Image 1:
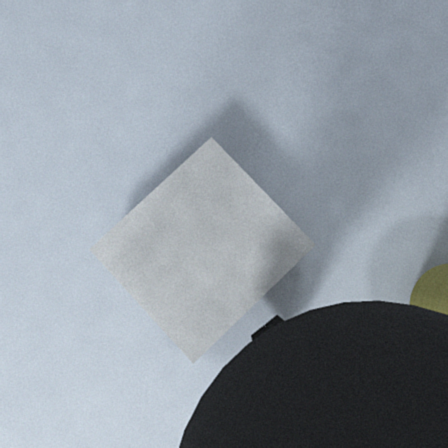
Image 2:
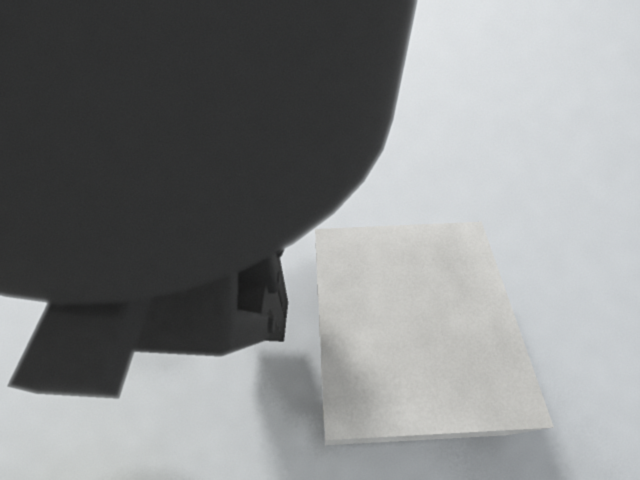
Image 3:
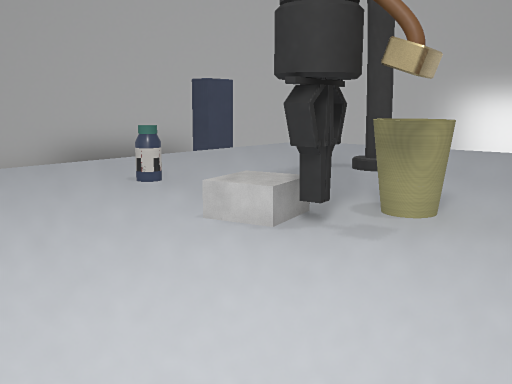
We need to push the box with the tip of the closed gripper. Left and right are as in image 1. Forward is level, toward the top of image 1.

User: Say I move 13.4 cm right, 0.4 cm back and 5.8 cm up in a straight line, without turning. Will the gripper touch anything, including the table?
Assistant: Yes.
